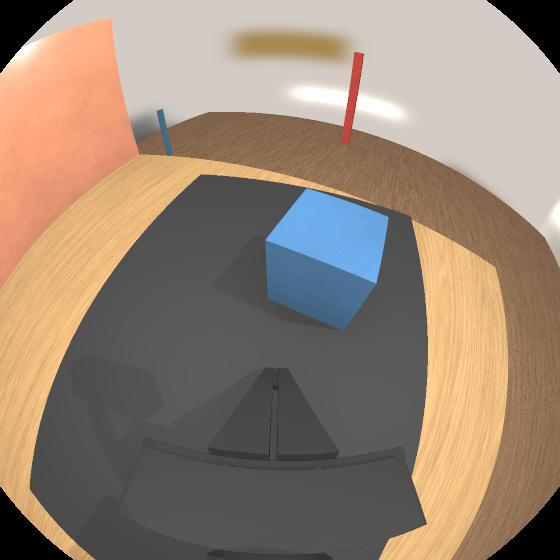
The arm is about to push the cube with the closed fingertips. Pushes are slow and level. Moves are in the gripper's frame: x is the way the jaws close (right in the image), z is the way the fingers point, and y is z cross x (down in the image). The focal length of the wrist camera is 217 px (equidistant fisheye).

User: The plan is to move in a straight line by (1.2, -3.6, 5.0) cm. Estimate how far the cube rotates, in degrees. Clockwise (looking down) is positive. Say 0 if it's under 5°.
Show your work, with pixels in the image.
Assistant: The push goes from (276, 370) to (294, 288).
In the image, it goes mostly up.
The center of mass is at (326, 259). Projected to the push's height, it's at (320, 278).
The push's line passes left of the center of mass.
Pushing up, left of the center of mass, turns it clockwise.
Answer: 11

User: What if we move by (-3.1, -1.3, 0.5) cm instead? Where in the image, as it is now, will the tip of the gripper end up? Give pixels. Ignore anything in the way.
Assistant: (226, 346)

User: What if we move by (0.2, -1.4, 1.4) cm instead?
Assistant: (280, 339)

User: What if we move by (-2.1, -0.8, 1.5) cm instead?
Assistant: (245, 344)

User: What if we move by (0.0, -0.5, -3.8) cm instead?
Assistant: (274, 413)
